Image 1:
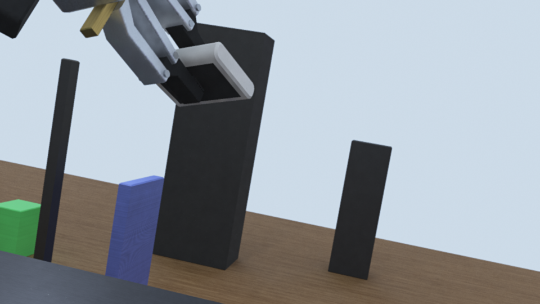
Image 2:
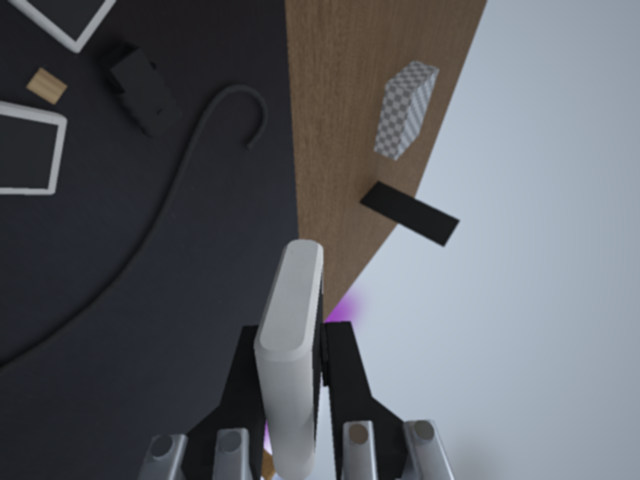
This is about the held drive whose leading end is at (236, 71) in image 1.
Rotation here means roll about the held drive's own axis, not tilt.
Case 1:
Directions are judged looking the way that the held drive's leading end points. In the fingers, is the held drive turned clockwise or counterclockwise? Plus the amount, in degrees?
8° clockwise
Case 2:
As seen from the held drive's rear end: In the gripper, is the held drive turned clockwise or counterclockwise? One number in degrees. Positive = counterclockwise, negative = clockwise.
-8
